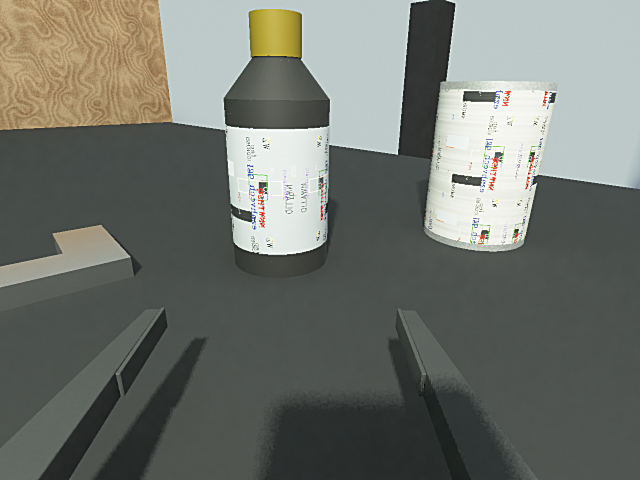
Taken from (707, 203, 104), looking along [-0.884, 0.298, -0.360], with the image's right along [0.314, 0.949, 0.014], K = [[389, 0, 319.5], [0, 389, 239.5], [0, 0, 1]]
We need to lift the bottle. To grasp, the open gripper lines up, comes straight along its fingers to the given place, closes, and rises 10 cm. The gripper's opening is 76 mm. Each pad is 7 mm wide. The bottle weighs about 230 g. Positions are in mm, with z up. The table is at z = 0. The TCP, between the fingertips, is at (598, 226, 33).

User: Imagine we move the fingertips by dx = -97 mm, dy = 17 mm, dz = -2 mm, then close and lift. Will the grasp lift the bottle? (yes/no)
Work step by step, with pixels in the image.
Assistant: Open fingertips: (205, 224) and (339, 225)
Their height above the table: 32 mm
Way in: clear.
The fingers overlap it by 3 mm from their tips.
They meet a corner or a slope.
That's too steep for friction to hold.
Answer: no

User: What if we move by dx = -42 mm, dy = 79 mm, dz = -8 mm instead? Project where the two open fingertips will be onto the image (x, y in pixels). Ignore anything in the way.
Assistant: (342, 261) and (494, 262)

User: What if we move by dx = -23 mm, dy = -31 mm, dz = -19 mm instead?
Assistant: (86, 342) and (288, 342)
